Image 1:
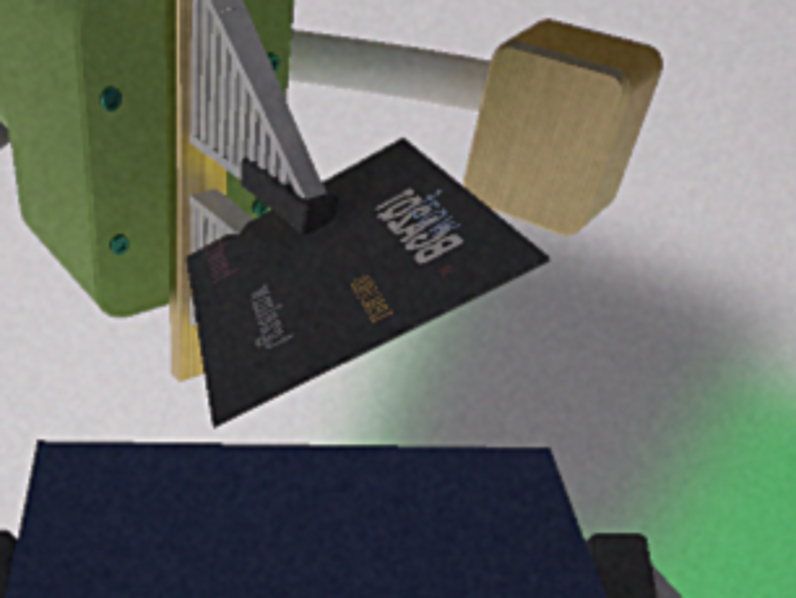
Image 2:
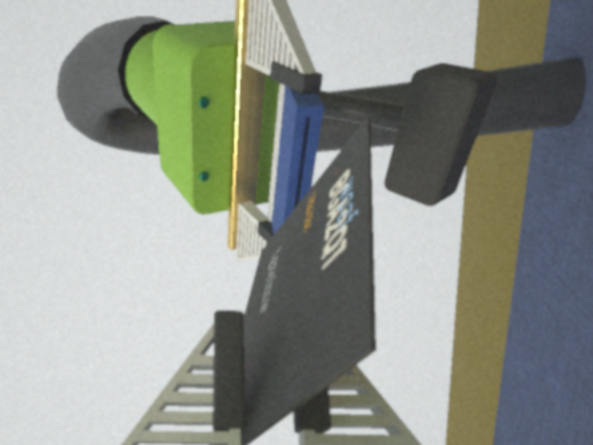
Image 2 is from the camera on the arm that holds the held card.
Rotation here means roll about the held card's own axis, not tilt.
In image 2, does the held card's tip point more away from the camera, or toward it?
away

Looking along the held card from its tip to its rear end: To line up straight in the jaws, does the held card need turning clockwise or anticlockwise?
clockwise

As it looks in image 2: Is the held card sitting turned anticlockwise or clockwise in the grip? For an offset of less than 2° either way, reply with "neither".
clockwise

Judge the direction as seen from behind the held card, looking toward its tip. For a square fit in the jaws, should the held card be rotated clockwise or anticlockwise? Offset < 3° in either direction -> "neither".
anticlockwise

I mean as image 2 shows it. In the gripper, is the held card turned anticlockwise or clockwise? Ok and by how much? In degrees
clockwise, 27.4°

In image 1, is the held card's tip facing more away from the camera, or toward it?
toward
